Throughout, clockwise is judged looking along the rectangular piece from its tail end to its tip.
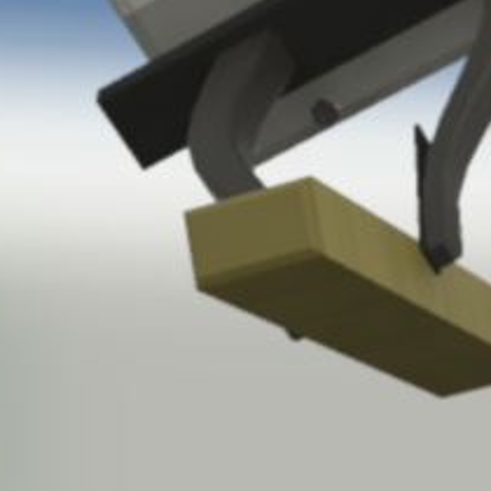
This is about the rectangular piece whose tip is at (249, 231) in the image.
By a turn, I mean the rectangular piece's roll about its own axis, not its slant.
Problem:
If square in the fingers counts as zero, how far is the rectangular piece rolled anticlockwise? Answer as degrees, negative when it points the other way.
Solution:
12
